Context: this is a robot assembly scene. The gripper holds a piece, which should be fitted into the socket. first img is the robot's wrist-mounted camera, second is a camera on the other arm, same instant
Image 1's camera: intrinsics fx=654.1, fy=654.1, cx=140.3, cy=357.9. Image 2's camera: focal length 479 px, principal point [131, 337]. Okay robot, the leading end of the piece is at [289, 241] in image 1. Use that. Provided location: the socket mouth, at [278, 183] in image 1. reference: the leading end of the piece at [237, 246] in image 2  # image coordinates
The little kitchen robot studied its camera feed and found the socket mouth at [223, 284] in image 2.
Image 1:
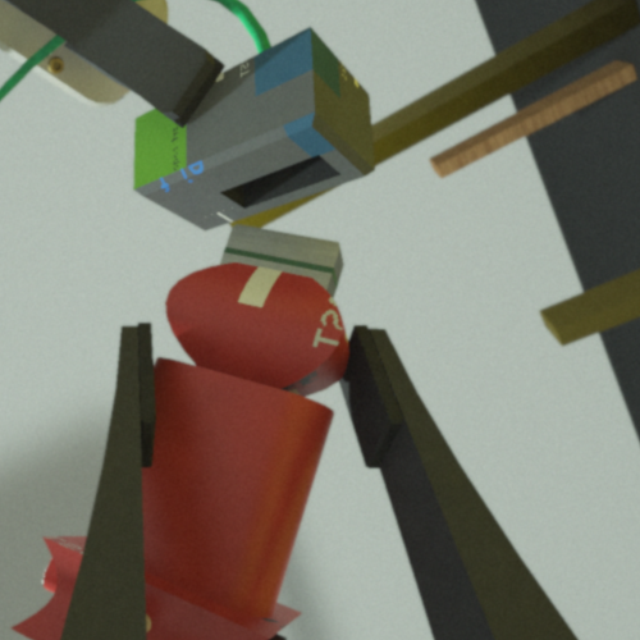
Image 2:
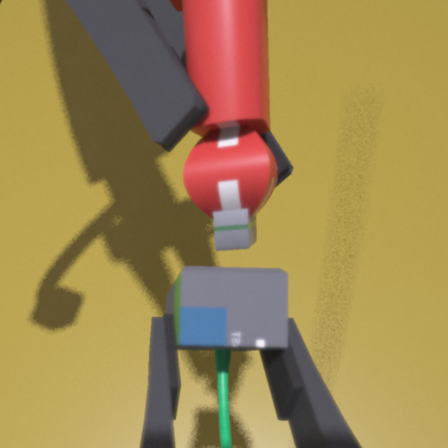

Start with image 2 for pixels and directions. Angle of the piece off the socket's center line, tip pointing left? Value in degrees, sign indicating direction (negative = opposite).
-3.3
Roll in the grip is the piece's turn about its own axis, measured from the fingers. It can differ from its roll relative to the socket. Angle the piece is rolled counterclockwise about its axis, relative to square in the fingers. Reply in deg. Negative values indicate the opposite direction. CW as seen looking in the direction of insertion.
25.1
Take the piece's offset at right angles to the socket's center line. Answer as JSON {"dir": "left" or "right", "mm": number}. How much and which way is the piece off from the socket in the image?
{"dir": "right", "mm": 3.2}
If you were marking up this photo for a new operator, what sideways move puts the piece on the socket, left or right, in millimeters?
Left, 3.2 mm
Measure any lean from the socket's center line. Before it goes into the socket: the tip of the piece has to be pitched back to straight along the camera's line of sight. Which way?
Toward the lens
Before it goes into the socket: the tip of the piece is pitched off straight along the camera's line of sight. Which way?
Away from the lens
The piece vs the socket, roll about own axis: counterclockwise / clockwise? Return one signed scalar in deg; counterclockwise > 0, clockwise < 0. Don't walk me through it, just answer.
-20.6
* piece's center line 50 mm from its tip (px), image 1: [198, 519]
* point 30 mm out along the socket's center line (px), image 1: [284, 350]
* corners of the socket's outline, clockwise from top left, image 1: [219, 192], [318, 154], [341, 174], [244, 208]
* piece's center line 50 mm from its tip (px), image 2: [227, 17]
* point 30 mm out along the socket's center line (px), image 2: [225, 165]
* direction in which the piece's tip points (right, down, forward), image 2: [0.10, 0.96, 0.25]
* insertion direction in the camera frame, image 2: [-0.02, 1.00, -0.05]
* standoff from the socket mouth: 9.6 mm
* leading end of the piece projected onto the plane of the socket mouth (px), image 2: [236, 284]
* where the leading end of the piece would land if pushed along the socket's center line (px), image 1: [287, 191]
